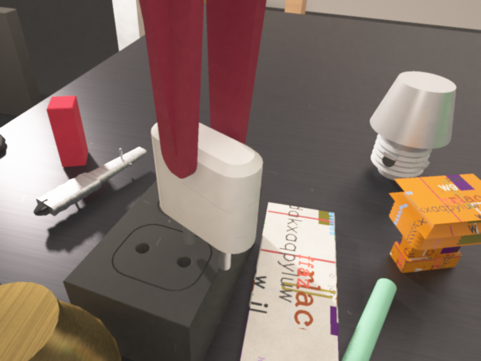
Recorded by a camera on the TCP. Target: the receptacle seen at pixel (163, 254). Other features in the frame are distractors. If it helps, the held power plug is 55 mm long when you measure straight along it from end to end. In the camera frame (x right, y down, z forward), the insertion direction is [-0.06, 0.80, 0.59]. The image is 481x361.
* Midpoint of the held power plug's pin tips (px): (206, 253)
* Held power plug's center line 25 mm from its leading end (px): (205, 207)
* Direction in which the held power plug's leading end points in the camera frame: [-0.04, 0.78, 0.63]
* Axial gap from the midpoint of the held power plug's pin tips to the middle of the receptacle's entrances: 3.7 mm
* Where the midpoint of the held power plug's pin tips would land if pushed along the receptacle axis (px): (206, 260)
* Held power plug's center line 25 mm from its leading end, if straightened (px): (207, 206)

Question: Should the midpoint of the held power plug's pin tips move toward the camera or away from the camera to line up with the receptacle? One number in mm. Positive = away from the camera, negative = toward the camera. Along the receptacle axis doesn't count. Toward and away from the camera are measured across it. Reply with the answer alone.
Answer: 4.8

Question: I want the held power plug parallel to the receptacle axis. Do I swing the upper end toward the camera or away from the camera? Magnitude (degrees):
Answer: 2.1° away

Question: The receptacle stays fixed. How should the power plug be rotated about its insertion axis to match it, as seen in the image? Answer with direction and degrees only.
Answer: counterclockwise 19.6 degrees

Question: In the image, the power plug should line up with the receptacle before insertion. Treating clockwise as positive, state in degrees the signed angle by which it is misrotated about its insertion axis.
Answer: +19.6°

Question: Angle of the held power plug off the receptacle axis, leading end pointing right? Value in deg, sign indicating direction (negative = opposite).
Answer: 1.2

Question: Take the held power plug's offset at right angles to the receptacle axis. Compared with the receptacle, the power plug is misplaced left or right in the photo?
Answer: Right

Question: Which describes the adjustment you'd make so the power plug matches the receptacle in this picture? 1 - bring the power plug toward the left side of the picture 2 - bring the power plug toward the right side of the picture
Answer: 1

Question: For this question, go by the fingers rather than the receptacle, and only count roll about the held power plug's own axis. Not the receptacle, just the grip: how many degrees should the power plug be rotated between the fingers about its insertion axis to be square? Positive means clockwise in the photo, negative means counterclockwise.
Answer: 5.5°
